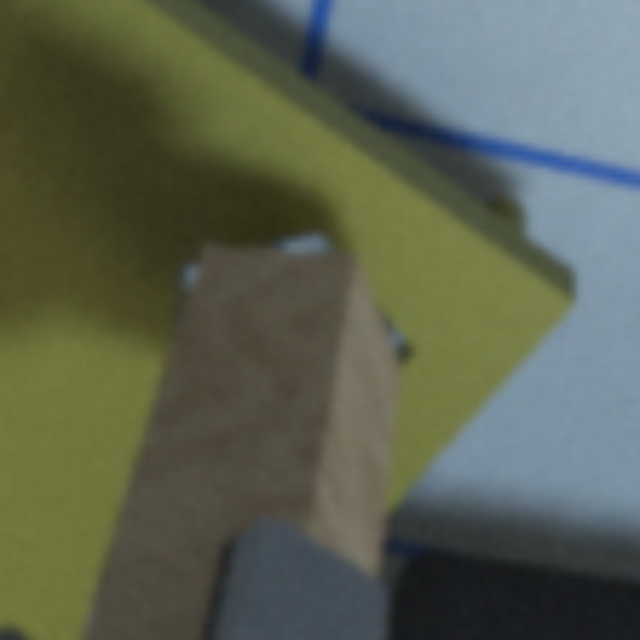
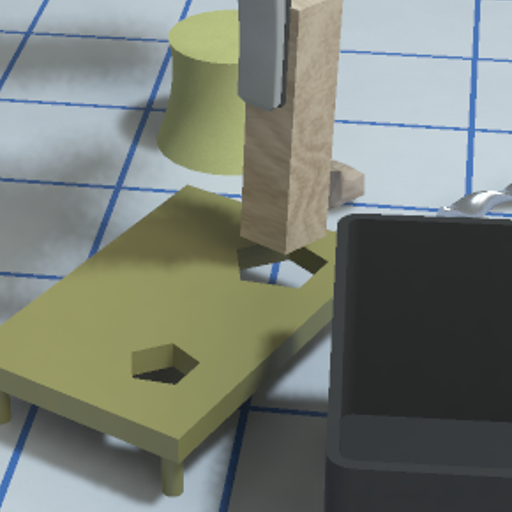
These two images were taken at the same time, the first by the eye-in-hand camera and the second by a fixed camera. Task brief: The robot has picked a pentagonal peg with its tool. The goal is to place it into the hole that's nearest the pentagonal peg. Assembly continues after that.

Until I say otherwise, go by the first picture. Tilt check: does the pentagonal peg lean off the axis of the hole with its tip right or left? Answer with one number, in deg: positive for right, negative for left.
-3
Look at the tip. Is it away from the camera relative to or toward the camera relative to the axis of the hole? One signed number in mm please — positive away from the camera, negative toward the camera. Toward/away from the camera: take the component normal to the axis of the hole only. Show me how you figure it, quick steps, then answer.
The first picture: tip at (282, 335), hole at (282, 346)
The second picture: tip at (282, 227), hole at (278, 263)
Let g be the gap along the axis, d the offset away from the first picture's camera, and s the offset to the right in the first picture
s ≈ -0.3 mm
In the first picture it looks -1.0 mm out along the axis: 0.52 g + 0.86 d = -1.0
In the second picture it looks 9.1 mm out along the axis: 0.85 g - 0.52 d - 0.09 s = 9.1
Solving: g = 7.3 mm, d = -5.6 mm
=> -5.6
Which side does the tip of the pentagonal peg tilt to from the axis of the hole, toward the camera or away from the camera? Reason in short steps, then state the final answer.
Tip at (282, 335)
20 mm back along its center line: (252, 473)
If it were straight, that would be at (246, 455)
The difference has a component of 16.3 px away from the camera
At about 10.2 px/mm, that's 16.3 / 10.2 = 1.6 mm
Its tail end leans asin(1.6 / 20) = 5° that way, so its tip points toward the camera
=> toward
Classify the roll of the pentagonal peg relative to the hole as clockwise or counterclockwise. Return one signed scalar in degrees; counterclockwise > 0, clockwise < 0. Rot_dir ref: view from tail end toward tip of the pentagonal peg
-19
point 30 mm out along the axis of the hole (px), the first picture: (227, 530)
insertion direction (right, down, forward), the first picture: [0.02, -0.41, 0.91]
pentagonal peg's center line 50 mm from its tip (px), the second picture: (291, 60)
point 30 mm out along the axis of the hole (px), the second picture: (280, 160)
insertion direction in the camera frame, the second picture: [0.02, 0.88, 0.47]
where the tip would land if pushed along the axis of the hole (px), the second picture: (281, 251)
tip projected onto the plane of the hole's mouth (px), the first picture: (294, 297)
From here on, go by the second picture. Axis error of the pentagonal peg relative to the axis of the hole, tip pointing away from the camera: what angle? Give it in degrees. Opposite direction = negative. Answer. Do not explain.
5
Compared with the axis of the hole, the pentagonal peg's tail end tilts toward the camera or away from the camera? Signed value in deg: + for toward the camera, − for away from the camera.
5
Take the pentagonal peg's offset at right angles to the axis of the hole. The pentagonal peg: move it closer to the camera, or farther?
Closer
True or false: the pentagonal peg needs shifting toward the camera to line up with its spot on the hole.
True
